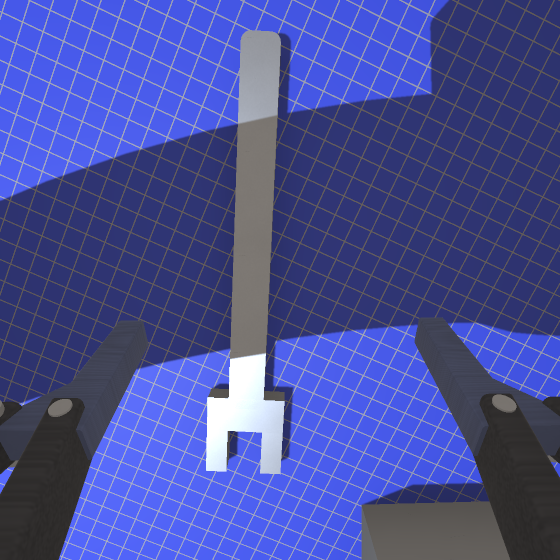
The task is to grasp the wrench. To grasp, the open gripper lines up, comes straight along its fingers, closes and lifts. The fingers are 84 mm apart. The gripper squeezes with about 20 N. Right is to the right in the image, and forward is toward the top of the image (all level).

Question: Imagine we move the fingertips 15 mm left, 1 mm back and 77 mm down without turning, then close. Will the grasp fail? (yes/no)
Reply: no

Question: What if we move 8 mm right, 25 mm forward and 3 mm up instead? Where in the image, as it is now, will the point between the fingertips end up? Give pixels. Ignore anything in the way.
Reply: (309, 251)

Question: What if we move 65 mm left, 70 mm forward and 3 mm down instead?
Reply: (55, 94)
